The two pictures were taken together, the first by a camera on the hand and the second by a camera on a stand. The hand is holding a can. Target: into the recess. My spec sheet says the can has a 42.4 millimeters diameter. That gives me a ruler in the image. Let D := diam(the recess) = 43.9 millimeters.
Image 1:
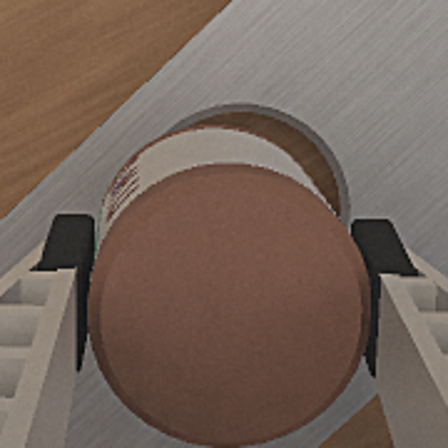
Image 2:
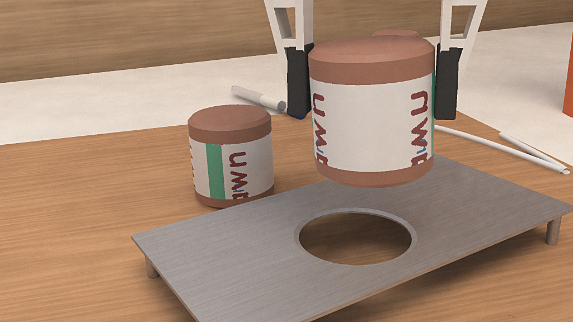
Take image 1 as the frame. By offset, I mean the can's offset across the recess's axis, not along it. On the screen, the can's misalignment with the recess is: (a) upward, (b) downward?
(a) upward
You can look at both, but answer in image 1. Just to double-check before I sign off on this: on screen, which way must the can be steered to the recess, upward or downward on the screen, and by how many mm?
Downward, 3.8 mm
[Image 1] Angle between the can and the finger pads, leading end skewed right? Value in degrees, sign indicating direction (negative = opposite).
-3
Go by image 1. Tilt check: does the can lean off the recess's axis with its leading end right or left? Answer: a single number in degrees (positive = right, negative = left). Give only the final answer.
-3
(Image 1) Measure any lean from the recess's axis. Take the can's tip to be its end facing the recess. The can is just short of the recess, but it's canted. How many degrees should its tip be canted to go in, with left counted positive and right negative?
-3°
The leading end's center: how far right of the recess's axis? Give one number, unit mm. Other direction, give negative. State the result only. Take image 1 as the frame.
-7.2
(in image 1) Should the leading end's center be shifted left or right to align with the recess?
Right
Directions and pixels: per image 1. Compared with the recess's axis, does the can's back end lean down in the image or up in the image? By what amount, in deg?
0°
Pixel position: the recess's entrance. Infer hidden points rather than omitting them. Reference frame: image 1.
(239,212)
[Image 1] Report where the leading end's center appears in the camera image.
(210,233)
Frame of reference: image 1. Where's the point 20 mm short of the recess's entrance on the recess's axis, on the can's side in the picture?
(245,238)
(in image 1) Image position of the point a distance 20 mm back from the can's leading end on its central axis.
(218,265)
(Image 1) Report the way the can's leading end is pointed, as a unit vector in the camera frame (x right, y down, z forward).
[-0.04, -0.13, 0.99]
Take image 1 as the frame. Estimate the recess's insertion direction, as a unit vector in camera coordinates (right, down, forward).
[0.01, -0.13, 0.99]
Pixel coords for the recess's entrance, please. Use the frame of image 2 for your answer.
(354,234)
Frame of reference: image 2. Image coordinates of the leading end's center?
(373,167)
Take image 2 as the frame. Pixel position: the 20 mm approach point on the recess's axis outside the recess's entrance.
(355,187)
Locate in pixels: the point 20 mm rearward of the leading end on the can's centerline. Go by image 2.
(372,114)
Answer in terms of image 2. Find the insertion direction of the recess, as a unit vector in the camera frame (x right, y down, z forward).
[0.03, 0.93, 0.36]
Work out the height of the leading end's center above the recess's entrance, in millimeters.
29.9 mm
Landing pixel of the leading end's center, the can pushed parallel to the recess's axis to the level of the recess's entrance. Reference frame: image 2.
(372,240)
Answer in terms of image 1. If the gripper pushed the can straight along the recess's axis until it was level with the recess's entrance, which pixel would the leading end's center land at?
(207,195)
